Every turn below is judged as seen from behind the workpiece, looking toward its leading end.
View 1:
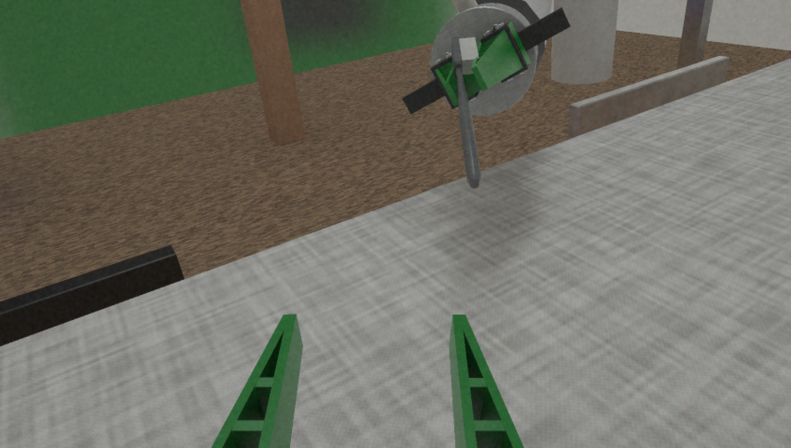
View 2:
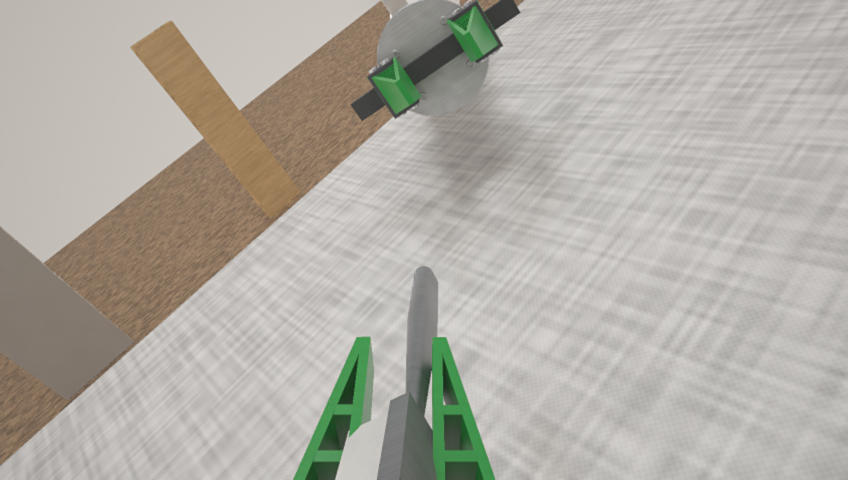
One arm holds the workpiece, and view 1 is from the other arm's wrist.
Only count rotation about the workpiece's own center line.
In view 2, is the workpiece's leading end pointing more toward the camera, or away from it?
Away

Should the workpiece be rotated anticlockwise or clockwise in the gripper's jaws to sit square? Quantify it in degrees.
28.3° clockwise

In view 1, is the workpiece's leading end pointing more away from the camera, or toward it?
Toward
